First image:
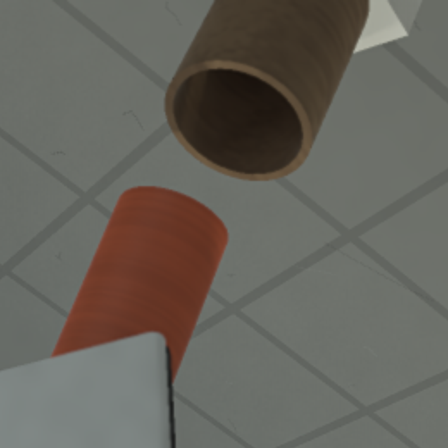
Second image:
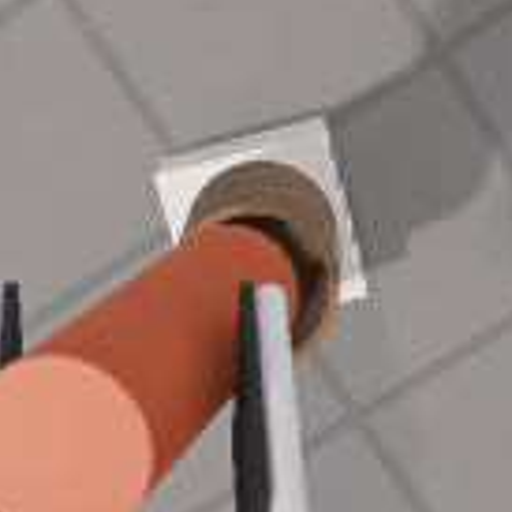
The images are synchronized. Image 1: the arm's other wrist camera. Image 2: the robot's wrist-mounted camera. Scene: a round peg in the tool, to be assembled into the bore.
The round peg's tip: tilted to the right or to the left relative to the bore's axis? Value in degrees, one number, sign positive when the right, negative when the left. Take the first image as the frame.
-4

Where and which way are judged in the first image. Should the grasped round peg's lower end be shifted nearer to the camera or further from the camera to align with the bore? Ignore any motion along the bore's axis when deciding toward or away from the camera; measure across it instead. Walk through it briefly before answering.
The first image: tip at (172, 221), bore at (237, 123)
The second image: tip at (230, 292), bore at (253, 288)
Let g be the gap along the axis, d the offset away from the first image's camera, and s the offset to the right in the first image
s ≈ -2.0 mm
In the first image it looks 15.5 mm out along the axis: 0.73 g + 0.69 d = 15.5
In the second image it looks -2.6 mm across the axis (right is positive): -0.86 d - 0.51 s = -2.6
Solving: g = 17.3 mm, d = 4.2 mm
Answer: Nearer

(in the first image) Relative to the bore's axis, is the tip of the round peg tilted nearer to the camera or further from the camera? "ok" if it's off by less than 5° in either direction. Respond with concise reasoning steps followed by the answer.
Tip at (172, 221)
10 mm back along its center line: (147, 283)
If it were straight, that would be at (146, 275)
The difference has a component of 7.4 px further from the camera
At about 4.44 px/mm, that's 7.4 / 4.44 = 1.7 mm
Its back end leans asin(1.7 / 10) = 10° that way, so its tip points nearer to the camera
Answer: Nearer
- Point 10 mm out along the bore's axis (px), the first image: (213, 172)
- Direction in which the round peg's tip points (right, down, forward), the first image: [0.34, -0.87, 0.36]
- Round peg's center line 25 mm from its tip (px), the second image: (176, 341)
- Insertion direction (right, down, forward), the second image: [0.08, -0.29, 0.95]
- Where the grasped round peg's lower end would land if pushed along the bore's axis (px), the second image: (237, 256)
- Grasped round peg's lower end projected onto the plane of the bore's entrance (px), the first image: (215, 135)
